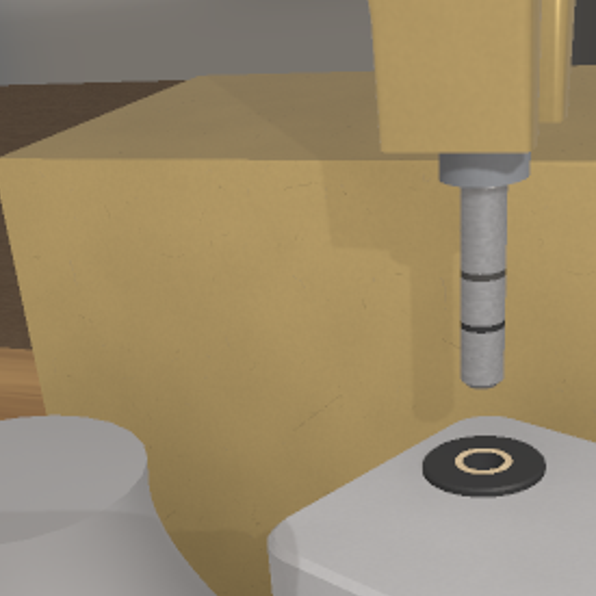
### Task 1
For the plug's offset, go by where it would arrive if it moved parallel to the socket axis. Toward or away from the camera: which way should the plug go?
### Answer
Away from the camera
